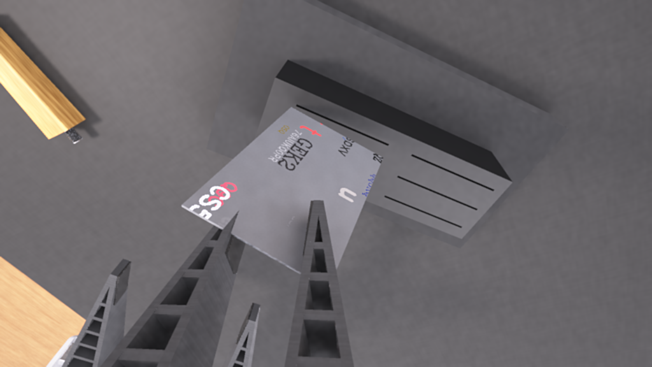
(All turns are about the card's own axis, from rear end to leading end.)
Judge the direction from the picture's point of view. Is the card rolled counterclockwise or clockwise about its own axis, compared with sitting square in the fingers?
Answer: Clockwise

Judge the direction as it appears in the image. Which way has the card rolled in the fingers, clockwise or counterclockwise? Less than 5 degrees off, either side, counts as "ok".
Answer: Clockwise
